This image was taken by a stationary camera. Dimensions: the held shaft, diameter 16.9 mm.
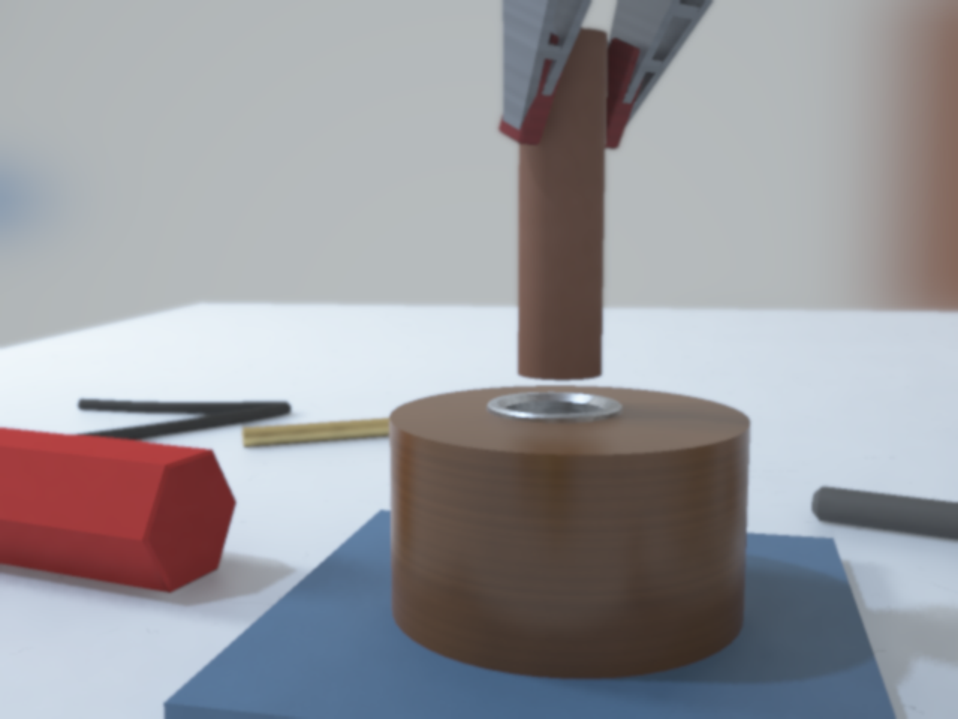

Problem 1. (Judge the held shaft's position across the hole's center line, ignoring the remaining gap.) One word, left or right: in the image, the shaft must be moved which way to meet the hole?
left
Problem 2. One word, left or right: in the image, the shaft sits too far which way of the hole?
right
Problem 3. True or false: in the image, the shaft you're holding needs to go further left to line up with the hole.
True
